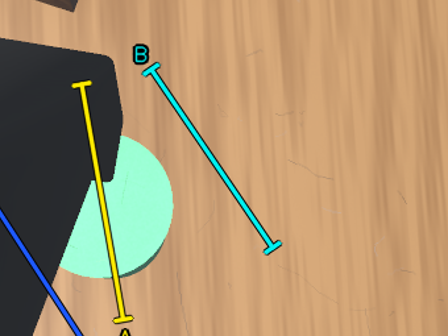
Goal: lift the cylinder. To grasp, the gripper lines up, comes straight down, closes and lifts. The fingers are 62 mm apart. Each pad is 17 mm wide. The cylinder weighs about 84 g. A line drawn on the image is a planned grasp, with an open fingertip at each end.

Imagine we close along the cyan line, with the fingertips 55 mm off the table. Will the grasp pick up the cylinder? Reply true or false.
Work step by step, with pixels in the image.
Open fingertips: [151, 69] and [272, 247]
Way in: clear.
Between the pads: nothing. They close 7 mm to the side of it.
Answer: false
